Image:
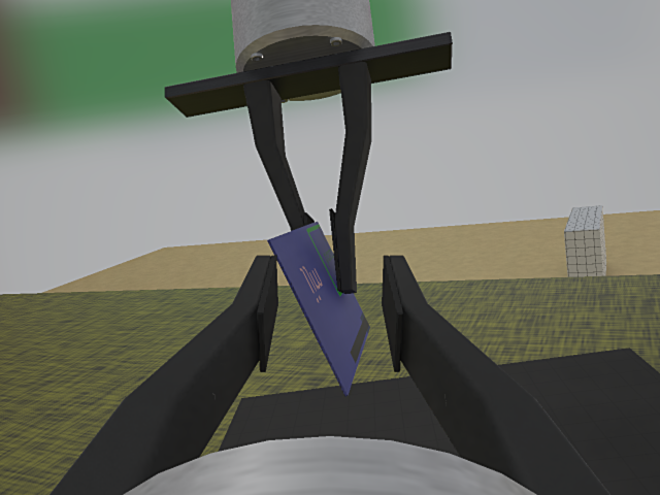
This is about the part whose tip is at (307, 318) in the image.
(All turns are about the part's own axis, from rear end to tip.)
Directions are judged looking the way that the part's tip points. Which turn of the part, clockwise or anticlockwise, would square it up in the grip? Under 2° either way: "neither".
anticlockwise
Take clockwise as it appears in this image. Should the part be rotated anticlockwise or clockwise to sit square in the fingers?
clockwise
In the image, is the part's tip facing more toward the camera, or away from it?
toward
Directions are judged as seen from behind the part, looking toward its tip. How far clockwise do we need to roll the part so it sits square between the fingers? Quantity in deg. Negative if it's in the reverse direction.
-18
